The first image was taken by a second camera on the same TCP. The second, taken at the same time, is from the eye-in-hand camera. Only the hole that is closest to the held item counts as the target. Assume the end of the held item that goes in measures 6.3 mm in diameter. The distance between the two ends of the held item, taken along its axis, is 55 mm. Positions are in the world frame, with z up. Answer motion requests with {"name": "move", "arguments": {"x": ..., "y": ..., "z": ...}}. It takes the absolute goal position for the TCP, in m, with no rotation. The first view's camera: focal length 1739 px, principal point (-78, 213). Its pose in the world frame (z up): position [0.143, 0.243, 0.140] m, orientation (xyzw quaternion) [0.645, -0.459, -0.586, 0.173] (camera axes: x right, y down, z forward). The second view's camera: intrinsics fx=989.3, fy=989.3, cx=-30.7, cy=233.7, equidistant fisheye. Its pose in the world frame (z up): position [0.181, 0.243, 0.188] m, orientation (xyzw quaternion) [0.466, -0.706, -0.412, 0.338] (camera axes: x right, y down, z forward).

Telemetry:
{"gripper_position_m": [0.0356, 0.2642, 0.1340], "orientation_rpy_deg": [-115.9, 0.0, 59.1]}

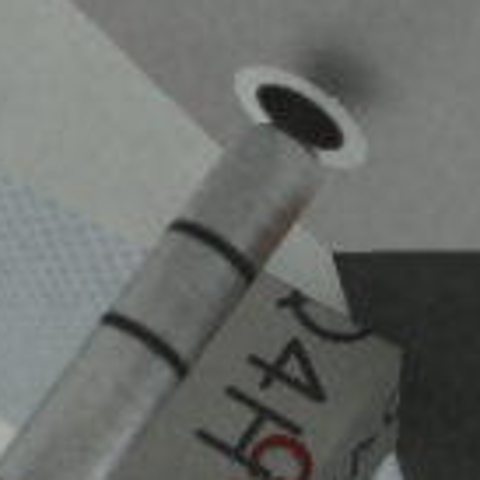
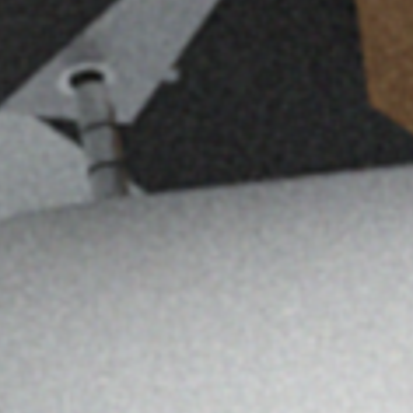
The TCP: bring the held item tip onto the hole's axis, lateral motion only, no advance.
{"name": "move", "arguments": {"x": 0.0345, "y": 0.2649, "z": 0.1340}}
